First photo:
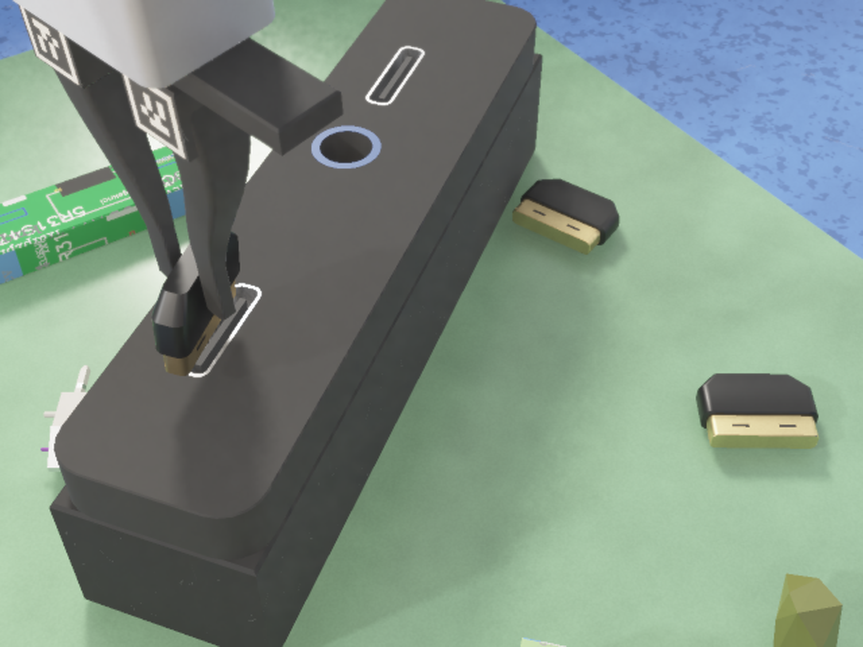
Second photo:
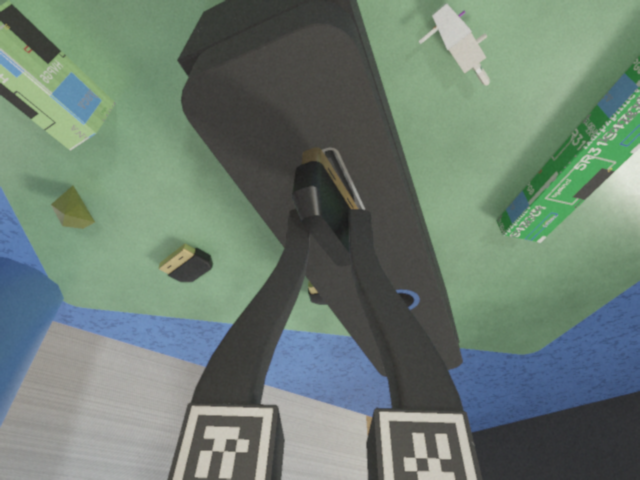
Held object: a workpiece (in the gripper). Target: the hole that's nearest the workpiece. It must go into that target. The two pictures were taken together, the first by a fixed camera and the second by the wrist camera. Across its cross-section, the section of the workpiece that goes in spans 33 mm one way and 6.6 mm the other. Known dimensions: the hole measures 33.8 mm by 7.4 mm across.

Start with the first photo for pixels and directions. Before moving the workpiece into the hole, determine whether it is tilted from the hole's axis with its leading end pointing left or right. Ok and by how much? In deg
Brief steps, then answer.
Leading end at [201, 330]
20 mm back along its center line: [196, 274]
If it were straight, that would be at [190, 273]
The difference has a component of 5.4 px right
At about 4.13 px/mm, that's 5.4 / 4.13 = 1.3 mm
Its tail end leans asin(1.3 / 20) = 4° that way, so its leading end points left
Final answer: 4° left
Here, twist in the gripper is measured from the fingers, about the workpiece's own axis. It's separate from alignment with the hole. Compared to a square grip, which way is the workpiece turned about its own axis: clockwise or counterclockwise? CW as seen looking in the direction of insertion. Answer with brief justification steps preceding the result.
Across its leading end, its midline runs from [189, 327] to [213, 333]
Square in the fingers, that would run from [193, 323] to [210, 336]
So it's rolled about 27° counterclockwise
Final answer: counterclockwise
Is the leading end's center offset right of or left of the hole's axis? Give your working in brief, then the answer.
Leading end at [201, 330], hole at [220, 328]
Gap along the axis ≈ 7.8 mm
Pushed straight in, it lands at [205, 350]
Its miss has a component of 18.5 px left
Scale that way ≈ 3.82 px/mm
Offset = 18.5 / 3.82 = 4.8 mm
Final answer: left
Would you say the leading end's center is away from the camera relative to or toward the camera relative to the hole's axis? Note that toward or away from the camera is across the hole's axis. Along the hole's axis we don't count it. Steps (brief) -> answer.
The first photo: leading end at [201, 330], hole at [220, 328]
The second photo: leading end at [332, 184], hole at [341, 186]
Let g be the gap along the axis, d the offset away from the first photo's camera, and s the offset to the right in the first photo
s ≈ -4.8 mm
In the first photo it looks 0.5 mm out along the axis: 0.71 g + 0.71 d + 0.01 s = 0.5
In the second photo it looks -2.8 mm across the axis (right is positive): 0.81 d - 0.59 s = -2.8
Solving: g = 7.7 mm, d = -7.0 mm
Final answer: toward
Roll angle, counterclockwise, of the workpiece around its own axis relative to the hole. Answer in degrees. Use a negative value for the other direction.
4
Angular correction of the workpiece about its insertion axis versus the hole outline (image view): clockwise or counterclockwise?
clockwise
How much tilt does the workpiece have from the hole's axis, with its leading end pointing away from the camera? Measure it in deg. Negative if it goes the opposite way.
1
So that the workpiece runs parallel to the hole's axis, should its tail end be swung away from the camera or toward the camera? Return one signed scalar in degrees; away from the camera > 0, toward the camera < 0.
1
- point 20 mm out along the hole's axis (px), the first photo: [210, 274]
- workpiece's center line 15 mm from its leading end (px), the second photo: [331, 216]
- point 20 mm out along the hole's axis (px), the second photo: [342, 226]
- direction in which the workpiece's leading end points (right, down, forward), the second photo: [0.06, -0.78, 0.62]
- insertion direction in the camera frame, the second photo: [0.00, -0.75, 0.66]
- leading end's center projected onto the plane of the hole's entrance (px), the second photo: [332, 169]
